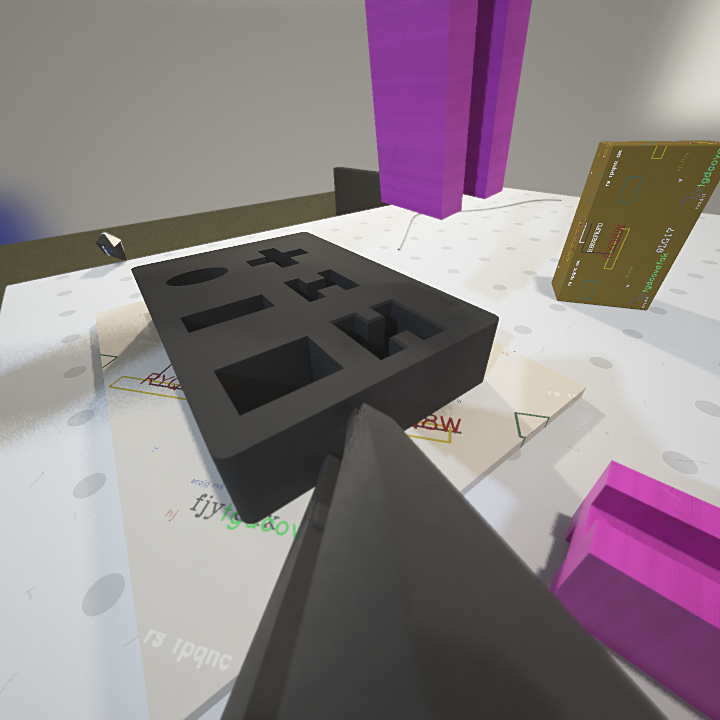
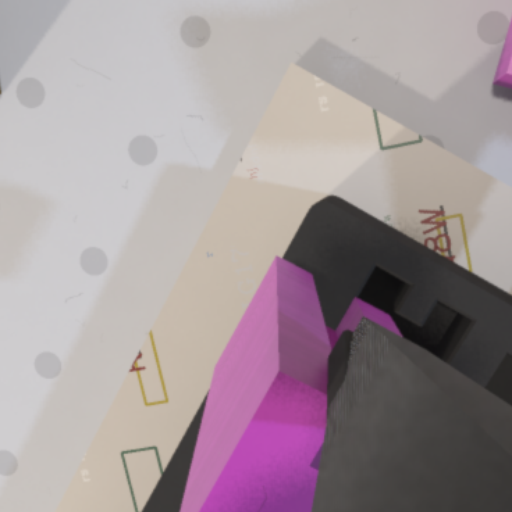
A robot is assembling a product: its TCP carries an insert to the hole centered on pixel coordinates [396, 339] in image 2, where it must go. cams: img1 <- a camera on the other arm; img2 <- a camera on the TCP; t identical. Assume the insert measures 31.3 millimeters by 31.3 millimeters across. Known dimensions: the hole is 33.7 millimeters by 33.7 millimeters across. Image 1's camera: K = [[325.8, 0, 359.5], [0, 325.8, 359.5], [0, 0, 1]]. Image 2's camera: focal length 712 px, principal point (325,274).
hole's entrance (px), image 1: (387,325)
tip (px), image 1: (439,196)
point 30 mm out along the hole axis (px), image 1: (389,254)
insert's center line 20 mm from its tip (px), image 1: (441,133)
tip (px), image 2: (302,340)
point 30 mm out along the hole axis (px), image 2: (396,368)
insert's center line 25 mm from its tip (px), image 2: (307,376)
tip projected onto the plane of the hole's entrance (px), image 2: (320,302)
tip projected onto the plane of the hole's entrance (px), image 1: (427,306)
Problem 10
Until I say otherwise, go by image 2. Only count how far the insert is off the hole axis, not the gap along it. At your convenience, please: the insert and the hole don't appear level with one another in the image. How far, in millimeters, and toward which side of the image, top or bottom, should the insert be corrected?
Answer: Toward the bottom, 11.2 mm
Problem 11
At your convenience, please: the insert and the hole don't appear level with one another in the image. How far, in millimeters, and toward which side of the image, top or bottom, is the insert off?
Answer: Toward the top, 11.2 mm
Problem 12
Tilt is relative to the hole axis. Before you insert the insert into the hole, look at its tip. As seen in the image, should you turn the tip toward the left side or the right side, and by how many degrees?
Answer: The right side, 9 degrees
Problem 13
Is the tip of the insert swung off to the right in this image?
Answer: No.
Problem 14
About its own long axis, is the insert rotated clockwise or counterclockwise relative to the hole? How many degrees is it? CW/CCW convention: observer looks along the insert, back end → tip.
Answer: 0°
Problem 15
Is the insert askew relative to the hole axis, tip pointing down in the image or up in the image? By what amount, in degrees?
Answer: 3° up
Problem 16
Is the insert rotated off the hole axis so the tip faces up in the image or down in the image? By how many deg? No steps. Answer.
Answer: 3° up
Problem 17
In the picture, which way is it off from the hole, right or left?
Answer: left
